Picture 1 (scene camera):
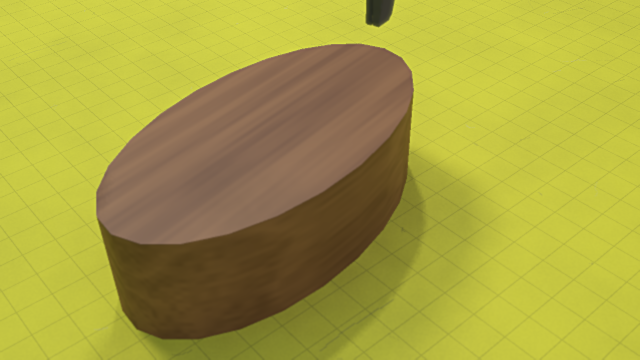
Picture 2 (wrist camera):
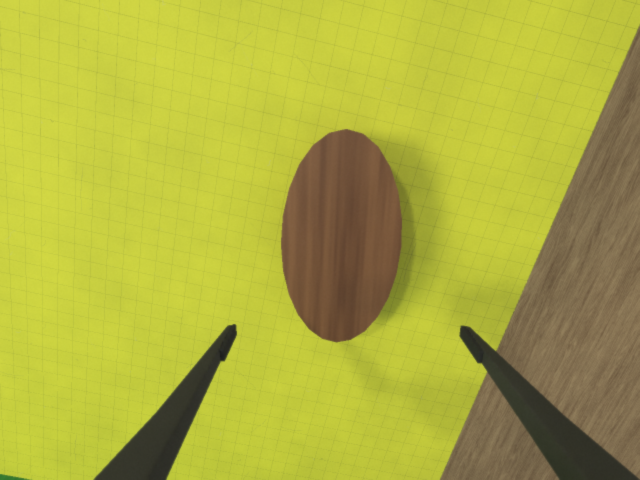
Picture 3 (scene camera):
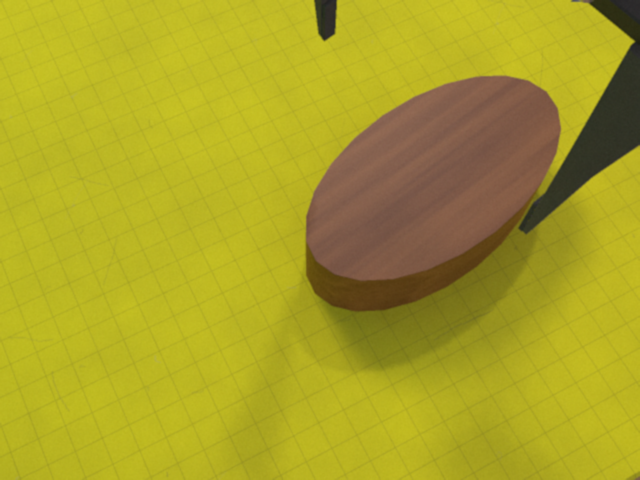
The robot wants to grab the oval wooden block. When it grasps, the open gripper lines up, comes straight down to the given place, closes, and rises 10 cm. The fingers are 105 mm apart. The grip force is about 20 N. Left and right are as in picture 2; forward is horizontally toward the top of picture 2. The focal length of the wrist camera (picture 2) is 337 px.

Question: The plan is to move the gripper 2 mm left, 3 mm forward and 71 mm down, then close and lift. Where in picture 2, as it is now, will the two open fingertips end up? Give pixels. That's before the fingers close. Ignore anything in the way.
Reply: (260, 269) and (416, 269)

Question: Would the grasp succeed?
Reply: Yes.
